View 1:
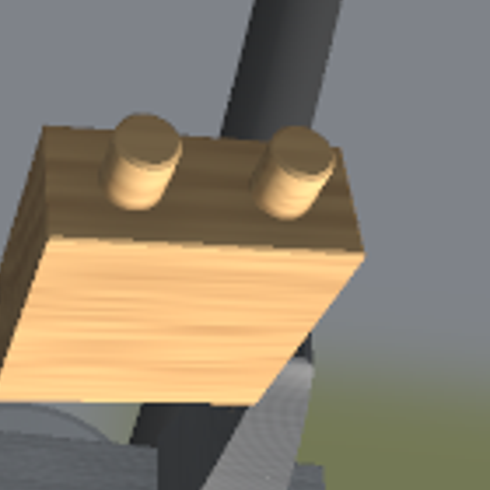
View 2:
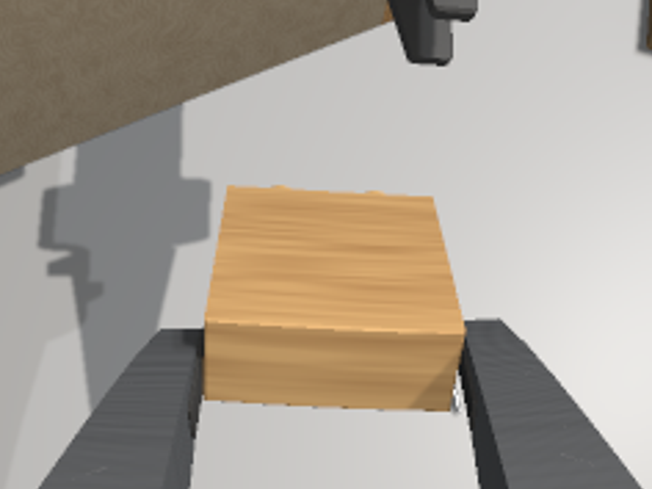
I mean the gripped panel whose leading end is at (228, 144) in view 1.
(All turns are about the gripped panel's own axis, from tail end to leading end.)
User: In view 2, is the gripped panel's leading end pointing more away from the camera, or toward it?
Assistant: Away
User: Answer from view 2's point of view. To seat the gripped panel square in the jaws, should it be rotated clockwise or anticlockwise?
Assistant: Anticlockwise
